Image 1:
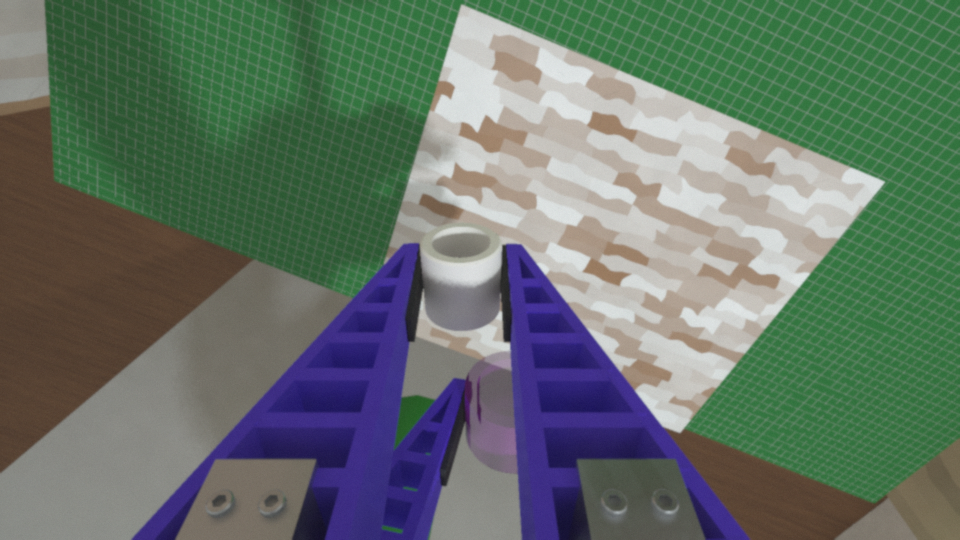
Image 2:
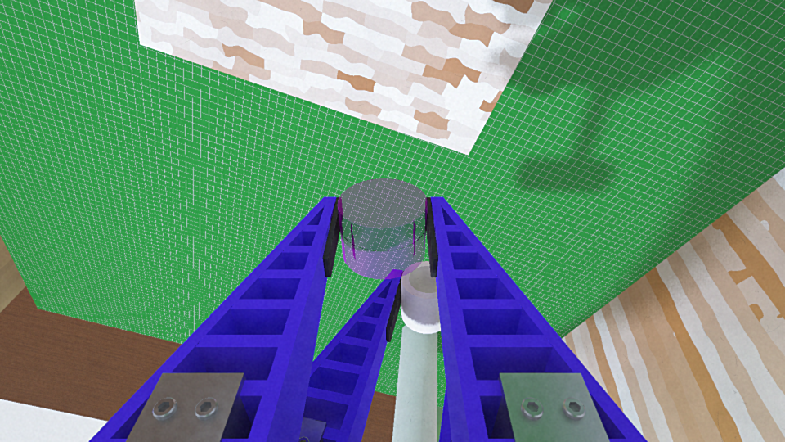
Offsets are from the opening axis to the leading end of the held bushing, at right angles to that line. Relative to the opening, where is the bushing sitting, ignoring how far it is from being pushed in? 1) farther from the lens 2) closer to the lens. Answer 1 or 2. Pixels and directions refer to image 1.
1
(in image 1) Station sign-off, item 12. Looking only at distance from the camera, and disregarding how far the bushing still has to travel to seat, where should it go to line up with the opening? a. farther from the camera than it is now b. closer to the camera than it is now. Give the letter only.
b
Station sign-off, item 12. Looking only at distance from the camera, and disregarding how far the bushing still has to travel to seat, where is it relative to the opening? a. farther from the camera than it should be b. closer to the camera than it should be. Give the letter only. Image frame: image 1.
a
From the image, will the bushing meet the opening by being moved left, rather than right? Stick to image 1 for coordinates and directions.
No
